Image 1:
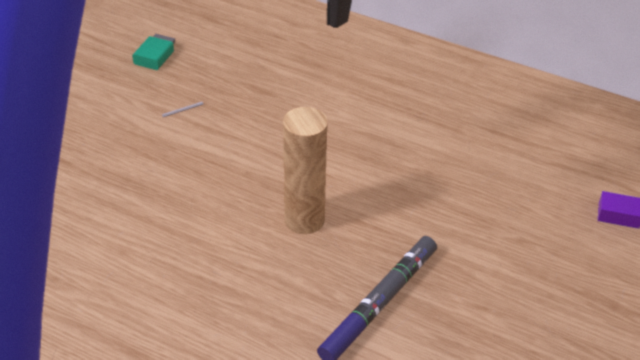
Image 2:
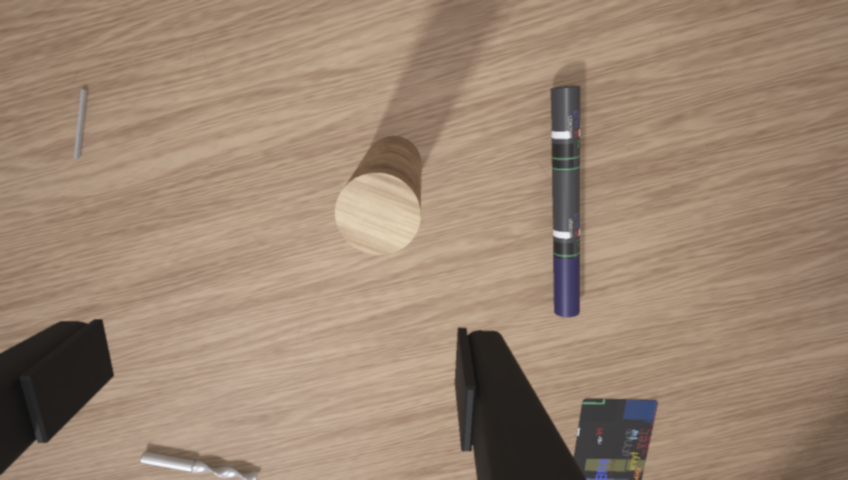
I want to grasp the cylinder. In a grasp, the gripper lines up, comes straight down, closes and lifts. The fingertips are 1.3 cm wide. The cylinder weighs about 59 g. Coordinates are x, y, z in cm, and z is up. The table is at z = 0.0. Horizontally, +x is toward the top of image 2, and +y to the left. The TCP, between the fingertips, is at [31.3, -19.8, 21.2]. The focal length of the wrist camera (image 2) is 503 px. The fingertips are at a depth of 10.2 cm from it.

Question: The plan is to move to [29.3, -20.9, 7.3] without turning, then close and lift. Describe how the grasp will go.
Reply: It slips out as the fingers close.

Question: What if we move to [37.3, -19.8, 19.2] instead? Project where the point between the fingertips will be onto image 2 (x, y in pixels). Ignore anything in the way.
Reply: [281, 39]

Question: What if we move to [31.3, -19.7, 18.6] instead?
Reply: [308, 296]

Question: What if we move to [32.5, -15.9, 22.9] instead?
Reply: [8, 345]

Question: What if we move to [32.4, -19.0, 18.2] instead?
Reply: [279, 250]

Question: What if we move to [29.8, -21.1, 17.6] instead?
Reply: [370, 331]

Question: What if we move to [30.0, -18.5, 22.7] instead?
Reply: [198, 458]
